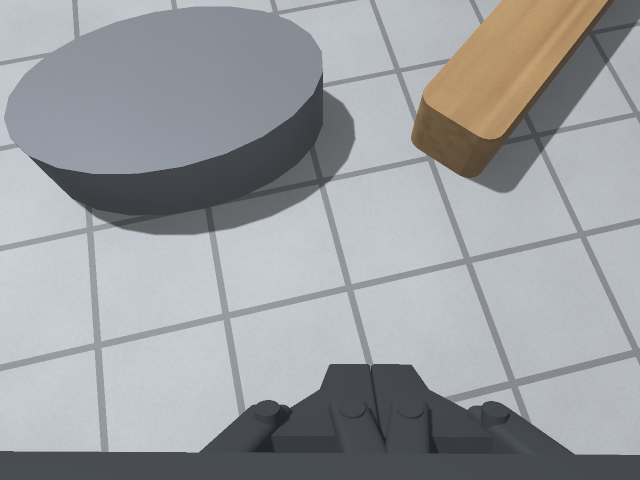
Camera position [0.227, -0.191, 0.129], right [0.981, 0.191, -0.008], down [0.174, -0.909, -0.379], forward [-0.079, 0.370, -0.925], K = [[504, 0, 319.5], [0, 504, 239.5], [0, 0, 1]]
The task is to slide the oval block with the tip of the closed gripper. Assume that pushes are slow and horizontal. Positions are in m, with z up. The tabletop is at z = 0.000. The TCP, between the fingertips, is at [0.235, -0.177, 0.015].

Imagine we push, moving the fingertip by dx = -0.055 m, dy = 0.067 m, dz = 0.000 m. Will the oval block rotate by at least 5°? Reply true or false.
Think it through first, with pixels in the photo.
The push goes from [370, 384] to [211, 101].
In the photo, it goes mostly up.
The center of mass is at [179, 111]. Projected to the push's height, it's at [175, 103].
The push's line passes right of the center of mass.
Pushing up, right of the center of mass, turns it counterclockwise.
Answer: true

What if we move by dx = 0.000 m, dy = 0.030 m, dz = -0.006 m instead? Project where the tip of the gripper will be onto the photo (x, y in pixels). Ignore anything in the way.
[386, 267]
